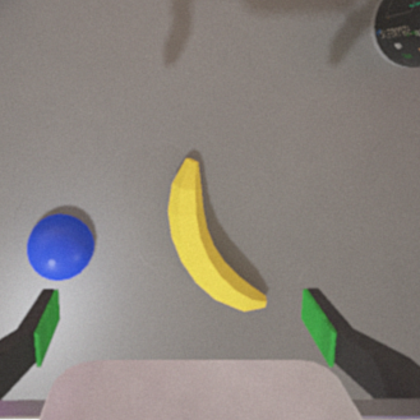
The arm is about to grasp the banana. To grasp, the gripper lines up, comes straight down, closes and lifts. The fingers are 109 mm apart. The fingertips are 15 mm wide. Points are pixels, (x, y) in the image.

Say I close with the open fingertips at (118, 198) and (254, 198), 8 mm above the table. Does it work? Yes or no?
Yes
